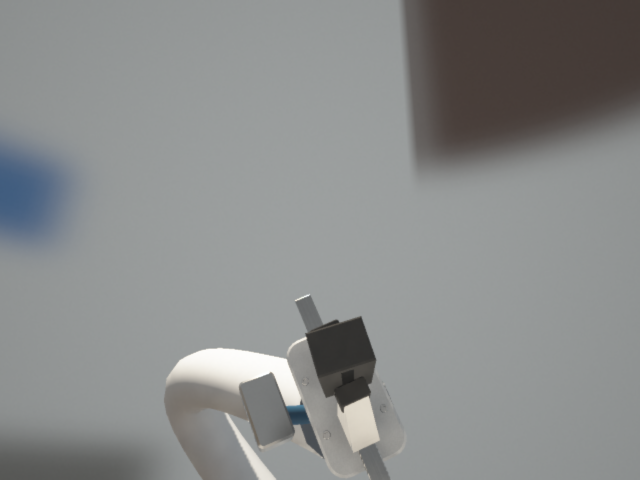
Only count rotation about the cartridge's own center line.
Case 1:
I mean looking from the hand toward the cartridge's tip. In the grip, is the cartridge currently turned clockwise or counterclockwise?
counterclockwise

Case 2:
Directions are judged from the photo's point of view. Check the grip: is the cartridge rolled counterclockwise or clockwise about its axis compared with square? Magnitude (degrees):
6 deg clockwise
